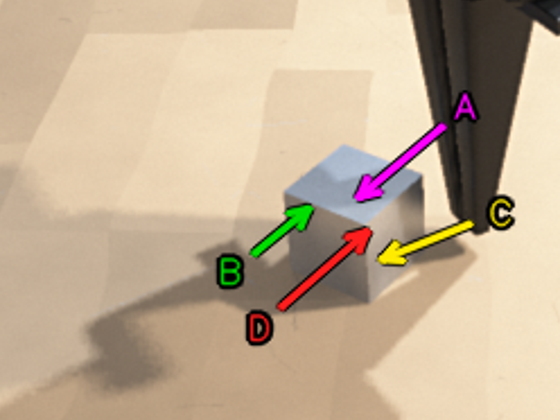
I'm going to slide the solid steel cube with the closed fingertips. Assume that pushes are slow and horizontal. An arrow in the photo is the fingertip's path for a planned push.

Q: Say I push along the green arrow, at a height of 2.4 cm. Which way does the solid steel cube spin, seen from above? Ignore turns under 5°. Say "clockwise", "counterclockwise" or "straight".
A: clockwise
